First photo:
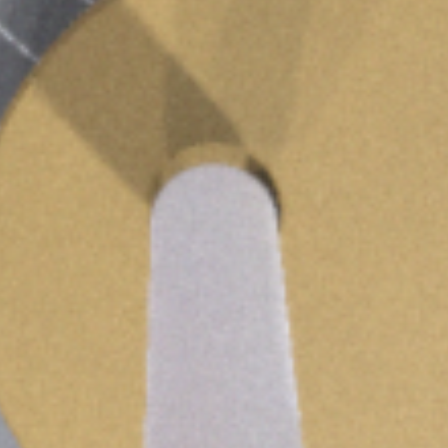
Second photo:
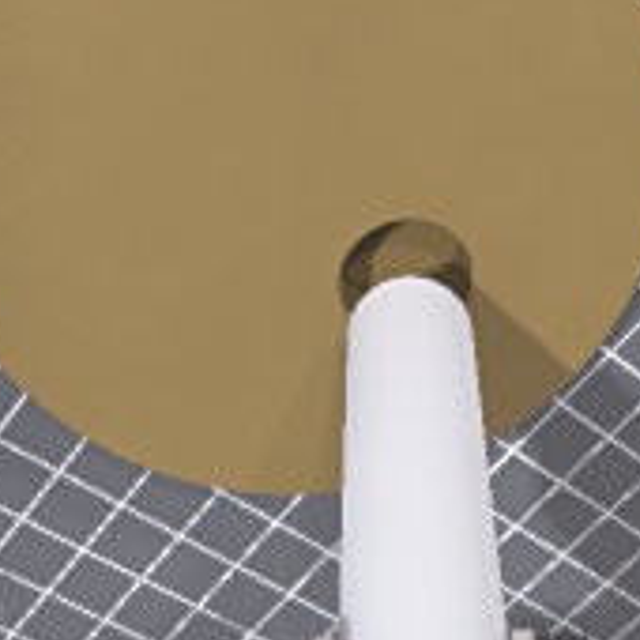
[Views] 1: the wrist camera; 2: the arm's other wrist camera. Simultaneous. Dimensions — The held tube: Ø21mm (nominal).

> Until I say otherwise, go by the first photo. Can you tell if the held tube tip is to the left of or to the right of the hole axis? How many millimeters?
Right, 0.6 mm

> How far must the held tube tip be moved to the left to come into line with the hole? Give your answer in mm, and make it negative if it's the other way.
0.6

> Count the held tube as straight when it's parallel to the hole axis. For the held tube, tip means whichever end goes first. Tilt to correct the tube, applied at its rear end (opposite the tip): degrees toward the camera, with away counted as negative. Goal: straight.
6.1°

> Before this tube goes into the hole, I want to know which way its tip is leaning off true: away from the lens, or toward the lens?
Toward the lens

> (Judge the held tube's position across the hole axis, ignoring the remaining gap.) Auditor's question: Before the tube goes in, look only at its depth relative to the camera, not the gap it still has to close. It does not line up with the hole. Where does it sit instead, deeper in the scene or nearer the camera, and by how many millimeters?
Nearer the camera, 1.9 mm

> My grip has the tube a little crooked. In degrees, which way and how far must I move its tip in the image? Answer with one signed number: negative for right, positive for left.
-8.2°

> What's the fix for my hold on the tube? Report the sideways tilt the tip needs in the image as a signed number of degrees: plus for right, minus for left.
8.2°
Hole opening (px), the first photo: (214, 210)
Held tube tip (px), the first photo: (214, 224)
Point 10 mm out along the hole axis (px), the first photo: (209, 227)
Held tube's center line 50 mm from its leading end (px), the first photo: (220, 372)
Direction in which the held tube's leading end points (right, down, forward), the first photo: [-0.04, -0.63, 0.78]
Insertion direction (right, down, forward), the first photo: [0.06, -0.51, 0.86]
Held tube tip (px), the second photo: (410, 337)
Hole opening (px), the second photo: (406, 283)
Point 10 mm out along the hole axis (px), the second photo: (413, 314)
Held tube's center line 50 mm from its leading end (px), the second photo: (416, 483)
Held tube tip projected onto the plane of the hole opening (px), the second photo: (400, 292)
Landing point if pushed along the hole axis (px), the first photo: (221, 201)

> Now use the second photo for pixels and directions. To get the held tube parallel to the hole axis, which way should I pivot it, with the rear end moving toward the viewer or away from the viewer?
Away

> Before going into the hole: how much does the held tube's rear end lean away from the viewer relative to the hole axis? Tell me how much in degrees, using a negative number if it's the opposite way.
-9.3
